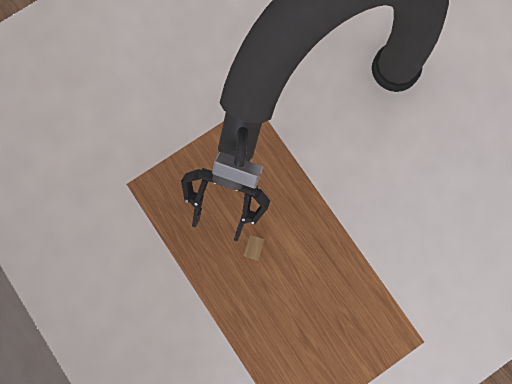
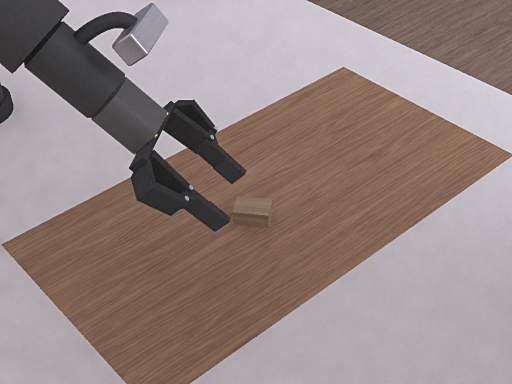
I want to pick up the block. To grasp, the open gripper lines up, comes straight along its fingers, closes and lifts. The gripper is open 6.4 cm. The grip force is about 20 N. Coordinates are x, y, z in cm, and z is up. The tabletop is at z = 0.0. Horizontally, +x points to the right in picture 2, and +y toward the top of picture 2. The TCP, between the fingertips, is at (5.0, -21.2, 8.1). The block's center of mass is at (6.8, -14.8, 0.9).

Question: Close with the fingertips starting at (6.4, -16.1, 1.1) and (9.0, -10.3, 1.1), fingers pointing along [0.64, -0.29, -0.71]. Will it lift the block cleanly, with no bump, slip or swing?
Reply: No
